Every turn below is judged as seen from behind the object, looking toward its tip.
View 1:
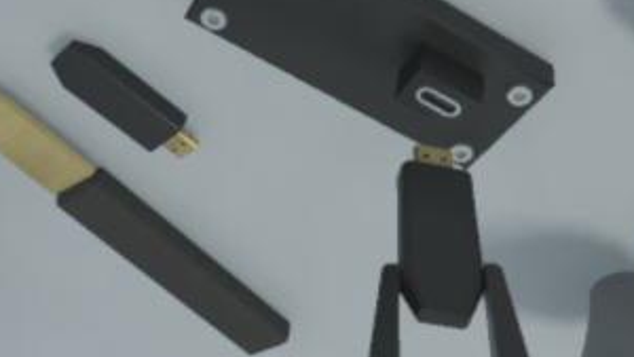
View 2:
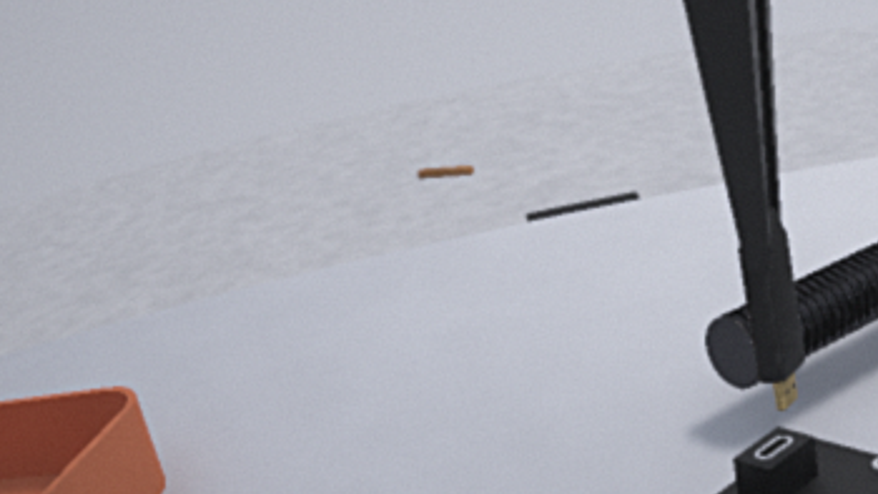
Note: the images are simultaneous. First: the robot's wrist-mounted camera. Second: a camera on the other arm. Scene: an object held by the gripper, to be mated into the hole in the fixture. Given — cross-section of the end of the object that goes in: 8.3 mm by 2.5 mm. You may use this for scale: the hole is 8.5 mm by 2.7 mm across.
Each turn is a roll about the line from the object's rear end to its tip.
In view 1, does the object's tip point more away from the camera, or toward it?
Away
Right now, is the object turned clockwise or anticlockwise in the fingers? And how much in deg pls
14° clockwise
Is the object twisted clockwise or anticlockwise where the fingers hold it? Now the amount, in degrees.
14° clockwise
